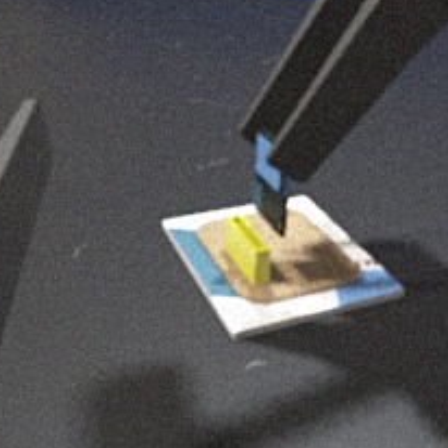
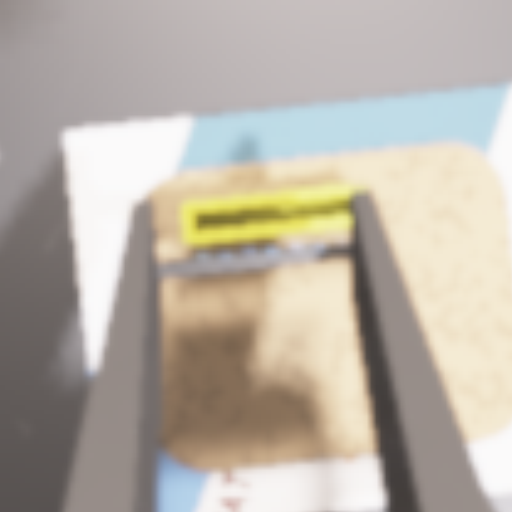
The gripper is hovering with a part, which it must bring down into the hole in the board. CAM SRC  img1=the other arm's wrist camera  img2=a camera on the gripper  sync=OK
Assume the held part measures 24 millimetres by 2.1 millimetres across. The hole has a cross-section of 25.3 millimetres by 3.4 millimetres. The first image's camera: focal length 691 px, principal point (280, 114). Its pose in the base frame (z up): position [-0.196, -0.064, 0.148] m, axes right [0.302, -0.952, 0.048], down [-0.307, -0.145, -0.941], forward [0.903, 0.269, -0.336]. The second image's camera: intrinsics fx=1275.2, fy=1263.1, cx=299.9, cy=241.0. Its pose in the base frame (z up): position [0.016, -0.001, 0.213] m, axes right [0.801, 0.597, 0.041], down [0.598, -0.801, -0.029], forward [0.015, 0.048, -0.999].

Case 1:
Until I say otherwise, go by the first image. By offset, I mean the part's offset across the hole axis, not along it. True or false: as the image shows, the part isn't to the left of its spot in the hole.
True

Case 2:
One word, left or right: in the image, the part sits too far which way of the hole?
right

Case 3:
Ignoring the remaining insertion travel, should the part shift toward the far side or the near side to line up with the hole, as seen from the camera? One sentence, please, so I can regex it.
It should shift toward the far side.

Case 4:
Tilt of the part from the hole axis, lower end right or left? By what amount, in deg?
left, 2°

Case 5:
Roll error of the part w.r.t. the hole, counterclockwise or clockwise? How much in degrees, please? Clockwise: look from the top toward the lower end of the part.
0°

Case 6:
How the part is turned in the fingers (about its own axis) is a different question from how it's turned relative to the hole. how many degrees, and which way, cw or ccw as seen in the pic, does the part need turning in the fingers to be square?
3° cw

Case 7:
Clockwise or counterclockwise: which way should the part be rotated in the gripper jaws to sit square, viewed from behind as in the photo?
Clockwise
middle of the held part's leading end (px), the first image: (268, 222)
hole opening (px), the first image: (247, 231)
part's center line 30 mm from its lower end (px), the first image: (274, 144)
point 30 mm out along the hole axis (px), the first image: (250, 156)
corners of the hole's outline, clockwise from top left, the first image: (230, 217), (238, 215), (266, 247), (257, 249)
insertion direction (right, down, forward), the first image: [-0.05, 0.94, 0.34]
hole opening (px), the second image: (275, 213)
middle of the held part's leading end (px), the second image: (252, 257)
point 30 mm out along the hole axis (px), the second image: (281, 201)
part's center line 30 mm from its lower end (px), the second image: (255, 260)
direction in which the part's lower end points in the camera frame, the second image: [-0.05, 0.00, 1.00]
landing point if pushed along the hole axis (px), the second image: (252, 258)
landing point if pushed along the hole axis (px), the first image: (268, 234)
